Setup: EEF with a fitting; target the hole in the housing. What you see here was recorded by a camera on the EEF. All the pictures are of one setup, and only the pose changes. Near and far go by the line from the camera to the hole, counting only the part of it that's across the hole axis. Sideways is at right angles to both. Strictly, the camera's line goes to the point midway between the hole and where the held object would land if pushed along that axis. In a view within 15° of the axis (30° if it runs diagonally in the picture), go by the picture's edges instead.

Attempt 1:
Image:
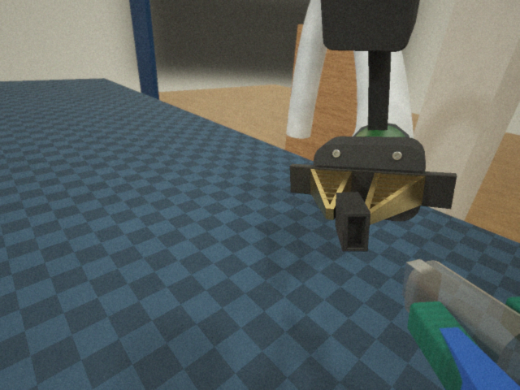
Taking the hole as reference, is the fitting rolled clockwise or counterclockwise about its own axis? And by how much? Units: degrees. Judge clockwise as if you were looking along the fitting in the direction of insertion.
0 deg
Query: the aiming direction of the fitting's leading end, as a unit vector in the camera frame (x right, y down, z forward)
[-0.26, -0.32, 0.91]

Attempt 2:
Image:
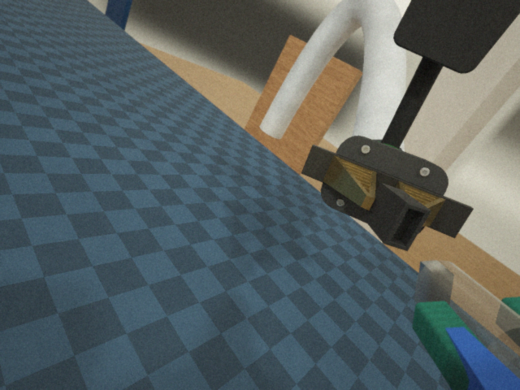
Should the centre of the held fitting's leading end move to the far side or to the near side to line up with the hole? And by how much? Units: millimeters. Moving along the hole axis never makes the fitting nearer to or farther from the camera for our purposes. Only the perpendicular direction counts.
3.0 mm to the near side
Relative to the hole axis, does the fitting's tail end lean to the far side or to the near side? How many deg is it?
1 deg to the near side
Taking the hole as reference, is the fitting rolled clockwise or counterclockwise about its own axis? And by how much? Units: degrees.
23 deg counterclockwise
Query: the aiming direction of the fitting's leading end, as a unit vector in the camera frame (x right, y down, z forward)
[-0.04, -0.30, 0.95]
